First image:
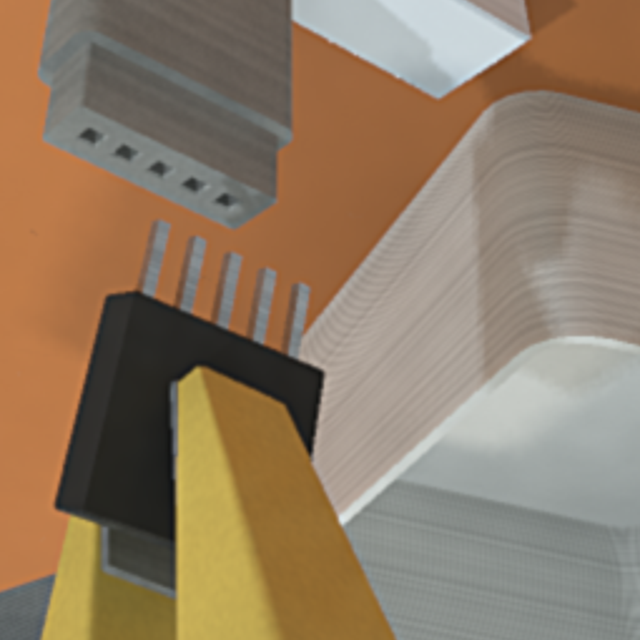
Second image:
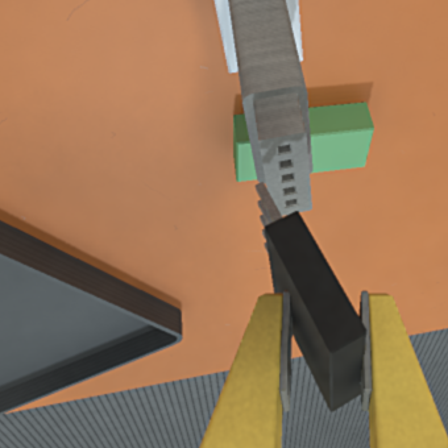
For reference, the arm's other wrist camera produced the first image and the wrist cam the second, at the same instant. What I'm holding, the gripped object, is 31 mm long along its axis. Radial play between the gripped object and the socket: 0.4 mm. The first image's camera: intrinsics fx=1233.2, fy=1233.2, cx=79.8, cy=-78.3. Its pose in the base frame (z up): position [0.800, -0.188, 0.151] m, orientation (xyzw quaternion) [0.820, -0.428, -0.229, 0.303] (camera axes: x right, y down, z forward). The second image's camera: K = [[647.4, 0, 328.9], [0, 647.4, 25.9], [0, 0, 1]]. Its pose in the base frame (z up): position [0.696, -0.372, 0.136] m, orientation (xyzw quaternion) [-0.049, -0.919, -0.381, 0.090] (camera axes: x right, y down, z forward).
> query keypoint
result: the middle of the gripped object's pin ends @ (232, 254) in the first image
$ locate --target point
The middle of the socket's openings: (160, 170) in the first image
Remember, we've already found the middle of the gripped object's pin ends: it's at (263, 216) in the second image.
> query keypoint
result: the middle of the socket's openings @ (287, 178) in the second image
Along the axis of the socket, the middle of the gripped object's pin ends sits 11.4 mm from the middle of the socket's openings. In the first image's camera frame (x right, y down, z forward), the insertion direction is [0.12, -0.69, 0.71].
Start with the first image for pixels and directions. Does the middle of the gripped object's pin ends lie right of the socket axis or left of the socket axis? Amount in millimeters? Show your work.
Leading end at (232, 254), socket at (160, 170)
Gap along the axis ≈ 11.4 mm
Pushed straight in, it lands at (235, 172)
Its miss has a component of 74.8 px right
Scale that way ≈ 8.23 px/mm
Offset = 74.8 / 8.23 = 9.1 mm
=> Right, 9.1 mm
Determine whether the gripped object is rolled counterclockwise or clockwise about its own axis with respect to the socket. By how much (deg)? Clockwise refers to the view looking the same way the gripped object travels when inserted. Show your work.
Across its leading end, its midline runs from (155, 220) to (306, 287)
Matched to the socket, that would run from (154, 220) to (307, 287)
So it's rolled about 1° clockwise
=> Clockwise, 1°
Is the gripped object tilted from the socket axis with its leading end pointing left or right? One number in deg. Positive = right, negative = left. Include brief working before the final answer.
Leading end at (232, 254)
30 mm back along its center line: (176, 535)
If it were straight, that would be at (224, 526)
The difference has a component of 45.6 px left
At about 10.04 px/mm, that's 45.6 / 10.04 = 4.5 mm
Its rear end leans asin(4.5 / 30) = 9° that way, so its leading end points right
=> 9
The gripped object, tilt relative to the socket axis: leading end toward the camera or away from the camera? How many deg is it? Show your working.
If it were straight, the gripped object would be seen about 59° from end-on
It's seen about 74° from end-on
Its rear end leans 74 - 59 = 15° away from the camera, so its leading end points toward the camera
=> Toward, 15°
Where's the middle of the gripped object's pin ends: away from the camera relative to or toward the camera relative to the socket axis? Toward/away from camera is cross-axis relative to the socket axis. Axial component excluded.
Toward
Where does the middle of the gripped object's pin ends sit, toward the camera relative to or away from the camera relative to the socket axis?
Toward
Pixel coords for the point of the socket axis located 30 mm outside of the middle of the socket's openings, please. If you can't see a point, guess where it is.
(140, 408)
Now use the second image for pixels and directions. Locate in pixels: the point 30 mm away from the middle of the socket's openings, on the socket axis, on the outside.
(315, 325)
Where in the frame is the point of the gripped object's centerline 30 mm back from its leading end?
(344, 369)
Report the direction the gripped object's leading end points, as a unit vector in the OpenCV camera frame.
[-0.48, -0.60, 0.64]
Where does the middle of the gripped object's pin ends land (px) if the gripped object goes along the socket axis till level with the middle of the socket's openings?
(256, 164)
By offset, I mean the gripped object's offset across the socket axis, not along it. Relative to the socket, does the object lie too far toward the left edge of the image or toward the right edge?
It lies too far toward the left edge.
